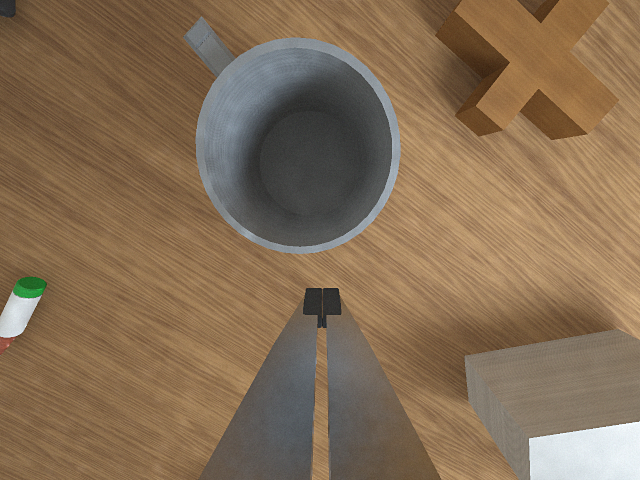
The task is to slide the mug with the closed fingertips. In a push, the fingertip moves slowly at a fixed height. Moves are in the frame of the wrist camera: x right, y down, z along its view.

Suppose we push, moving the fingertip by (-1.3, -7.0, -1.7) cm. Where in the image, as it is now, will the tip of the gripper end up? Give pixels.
(301, 182)

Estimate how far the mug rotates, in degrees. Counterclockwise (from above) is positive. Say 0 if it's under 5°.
0

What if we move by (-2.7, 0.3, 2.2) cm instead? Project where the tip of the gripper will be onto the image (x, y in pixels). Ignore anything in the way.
(287, 291)

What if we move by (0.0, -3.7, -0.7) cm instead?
(322, 237)

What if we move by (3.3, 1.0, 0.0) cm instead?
(370, 307)

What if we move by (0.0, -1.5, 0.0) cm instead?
(322, 271)

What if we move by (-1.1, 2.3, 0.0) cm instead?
(306, 327)

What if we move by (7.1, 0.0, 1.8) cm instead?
(417, 287)

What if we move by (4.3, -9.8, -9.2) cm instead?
(461, 40)

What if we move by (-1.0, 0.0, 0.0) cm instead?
(307, 292)
